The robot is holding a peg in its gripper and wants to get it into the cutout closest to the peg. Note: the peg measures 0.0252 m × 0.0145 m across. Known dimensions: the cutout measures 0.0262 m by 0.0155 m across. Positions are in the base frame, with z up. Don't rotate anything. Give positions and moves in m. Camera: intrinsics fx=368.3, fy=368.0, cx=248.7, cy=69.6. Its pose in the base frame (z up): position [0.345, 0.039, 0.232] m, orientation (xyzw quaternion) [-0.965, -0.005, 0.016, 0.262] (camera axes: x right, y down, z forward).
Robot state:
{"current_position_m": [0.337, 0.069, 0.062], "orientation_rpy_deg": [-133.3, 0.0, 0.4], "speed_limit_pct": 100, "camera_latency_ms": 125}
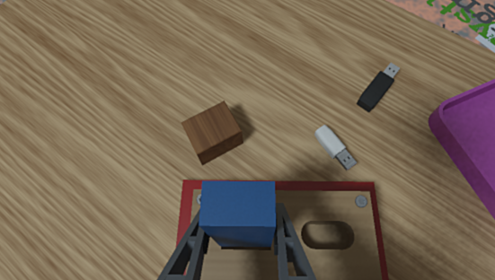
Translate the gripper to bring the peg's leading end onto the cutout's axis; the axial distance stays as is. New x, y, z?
[0.337, 0.069, 0.062]
